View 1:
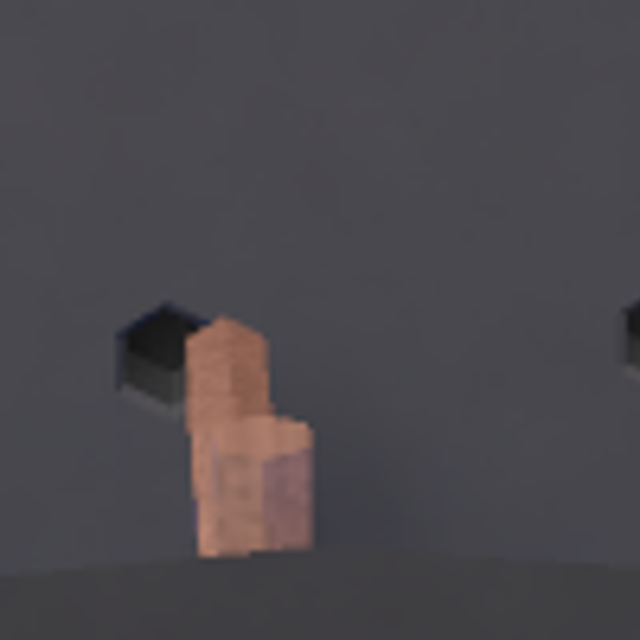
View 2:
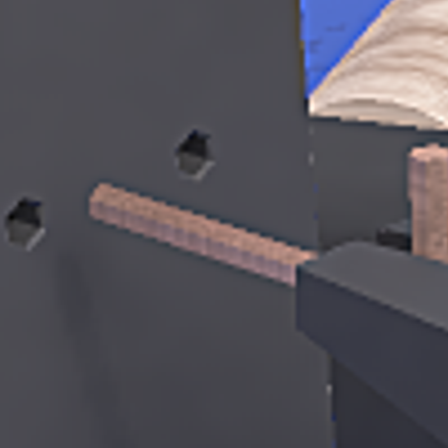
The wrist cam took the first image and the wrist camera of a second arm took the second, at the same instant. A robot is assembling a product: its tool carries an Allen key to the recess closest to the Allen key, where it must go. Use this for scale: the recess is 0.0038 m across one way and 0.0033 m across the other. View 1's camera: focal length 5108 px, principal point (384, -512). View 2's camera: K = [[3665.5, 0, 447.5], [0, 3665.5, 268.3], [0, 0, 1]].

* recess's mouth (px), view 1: (169, 361)
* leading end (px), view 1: (225, 356)
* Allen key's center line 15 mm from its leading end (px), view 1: (240, 539)
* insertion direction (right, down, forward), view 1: [-0.03, -0.20, 0.98]
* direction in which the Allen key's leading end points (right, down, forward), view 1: [-0.06, -0.23, 0.97]
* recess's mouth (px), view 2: (26, 224)
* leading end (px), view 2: (101, 201)
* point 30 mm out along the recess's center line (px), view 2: (288, 313)
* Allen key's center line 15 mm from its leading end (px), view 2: (236, 247)
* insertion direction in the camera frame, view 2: [-0.72, -0.23, 0.65]
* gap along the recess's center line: 7.0 mm
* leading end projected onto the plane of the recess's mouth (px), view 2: (42, 182)
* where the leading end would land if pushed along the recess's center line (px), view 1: (224, 284)

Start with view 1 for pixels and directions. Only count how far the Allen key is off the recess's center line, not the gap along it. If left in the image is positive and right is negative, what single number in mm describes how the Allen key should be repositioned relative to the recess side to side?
+2.0 mm

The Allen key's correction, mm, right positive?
-2.0 mm

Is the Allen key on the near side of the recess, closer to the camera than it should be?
Yes

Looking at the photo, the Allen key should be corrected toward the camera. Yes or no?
No
